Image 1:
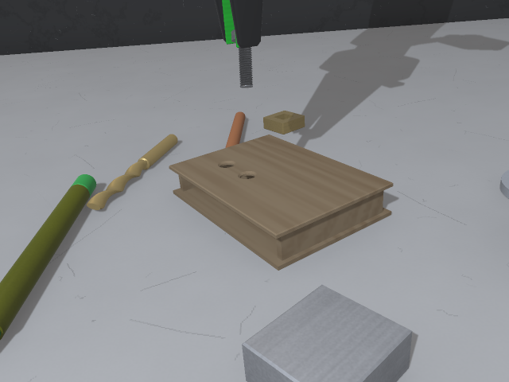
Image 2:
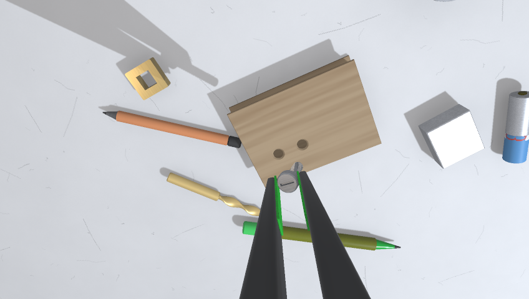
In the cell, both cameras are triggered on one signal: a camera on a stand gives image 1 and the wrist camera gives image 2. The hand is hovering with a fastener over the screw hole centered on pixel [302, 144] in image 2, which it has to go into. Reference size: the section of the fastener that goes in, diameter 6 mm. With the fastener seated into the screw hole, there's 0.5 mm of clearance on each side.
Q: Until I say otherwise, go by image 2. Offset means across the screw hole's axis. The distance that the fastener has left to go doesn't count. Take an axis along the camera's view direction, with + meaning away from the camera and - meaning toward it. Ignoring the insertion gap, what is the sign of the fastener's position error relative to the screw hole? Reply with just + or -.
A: -

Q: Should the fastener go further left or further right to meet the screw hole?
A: right

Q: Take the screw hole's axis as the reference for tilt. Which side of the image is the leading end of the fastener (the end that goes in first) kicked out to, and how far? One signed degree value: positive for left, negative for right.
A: -17°

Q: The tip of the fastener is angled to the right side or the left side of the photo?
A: It is angled to the right side.

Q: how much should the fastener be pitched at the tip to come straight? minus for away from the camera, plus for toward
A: +10°
